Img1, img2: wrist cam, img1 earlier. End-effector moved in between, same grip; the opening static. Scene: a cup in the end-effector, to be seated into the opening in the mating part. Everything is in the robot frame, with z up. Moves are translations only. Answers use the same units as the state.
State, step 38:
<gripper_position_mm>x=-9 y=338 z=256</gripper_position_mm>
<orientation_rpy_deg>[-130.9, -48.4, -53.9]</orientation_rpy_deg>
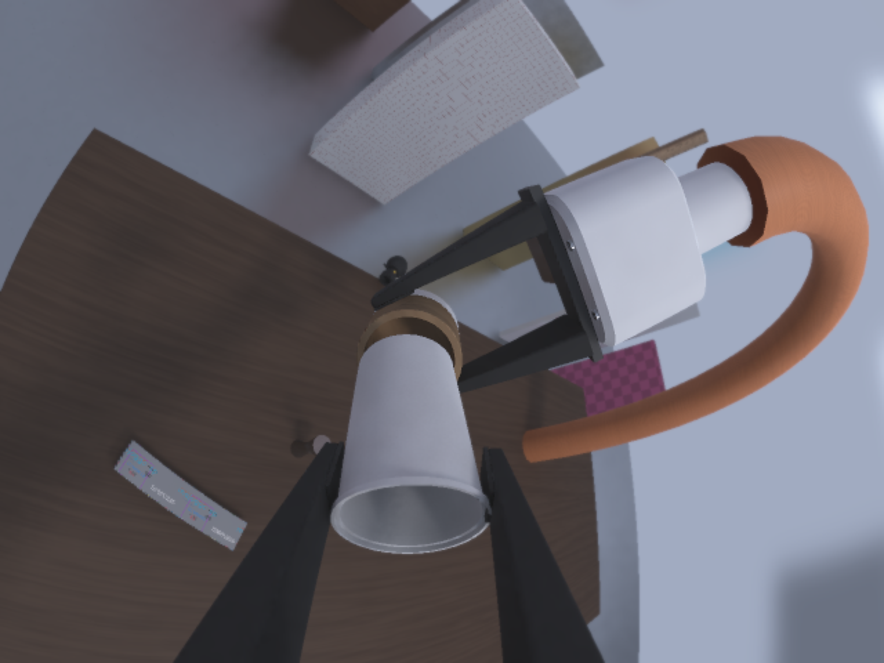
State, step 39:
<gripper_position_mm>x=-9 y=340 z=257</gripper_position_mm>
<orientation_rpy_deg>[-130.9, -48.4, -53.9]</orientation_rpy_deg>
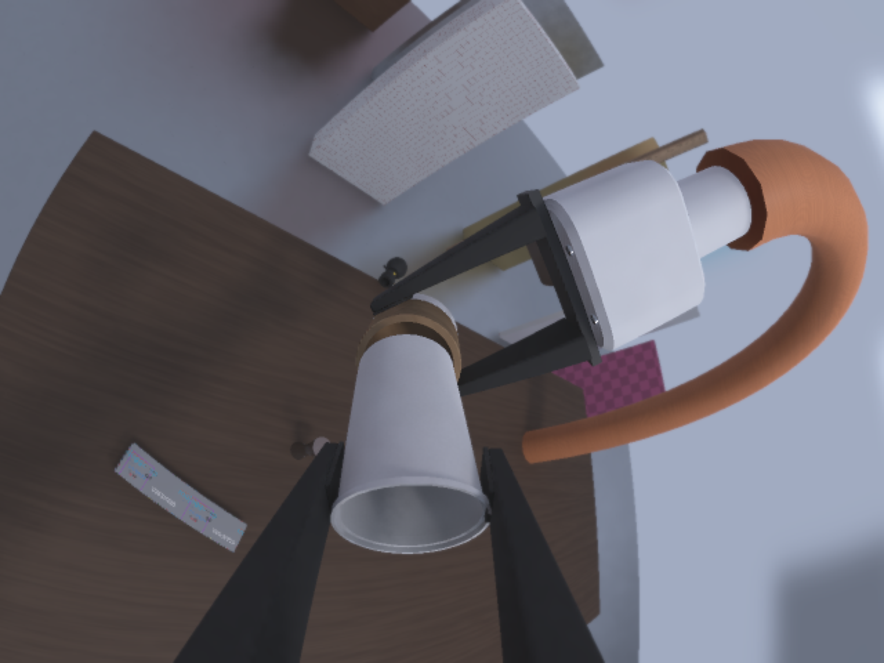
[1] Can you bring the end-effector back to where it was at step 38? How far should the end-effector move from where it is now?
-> x=0 y=-2 z=-1
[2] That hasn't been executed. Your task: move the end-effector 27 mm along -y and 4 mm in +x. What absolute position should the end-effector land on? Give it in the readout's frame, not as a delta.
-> x=-5 y=313 z=257
